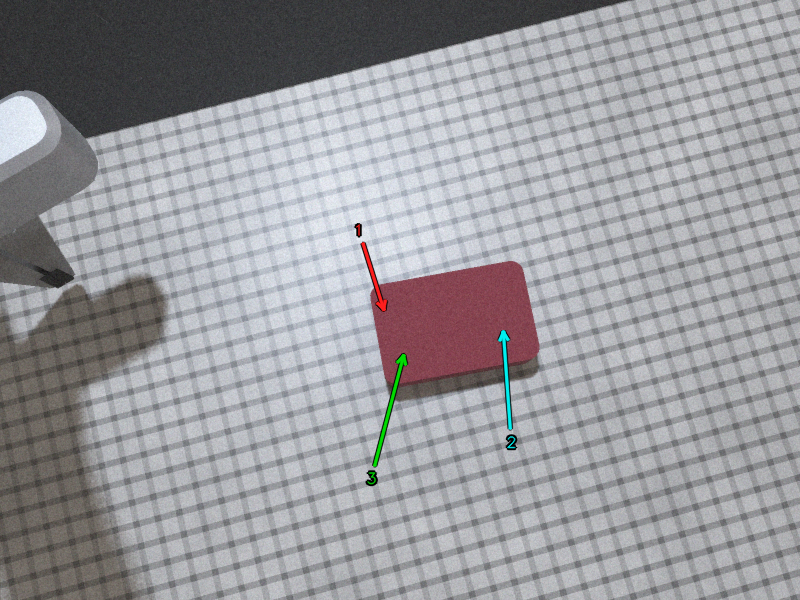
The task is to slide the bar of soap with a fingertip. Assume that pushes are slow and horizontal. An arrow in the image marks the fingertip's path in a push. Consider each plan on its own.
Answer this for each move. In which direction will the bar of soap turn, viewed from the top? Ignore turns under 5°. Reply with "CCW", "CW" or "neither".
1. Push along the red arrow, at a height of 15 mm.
CCW
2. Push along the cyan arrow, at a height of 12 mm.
CCW
